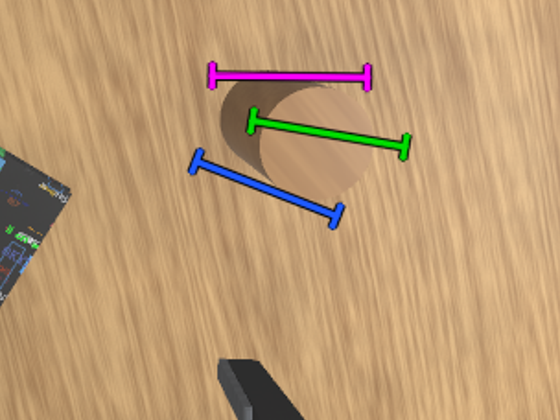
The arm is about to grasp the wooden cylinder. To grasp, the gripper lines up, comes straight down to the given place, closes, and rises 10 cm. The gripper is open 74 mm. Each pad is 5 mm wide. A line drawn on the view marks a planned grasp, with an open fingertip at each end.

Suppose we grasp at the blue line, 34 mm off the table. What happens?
The fingers miss it, and close on air.
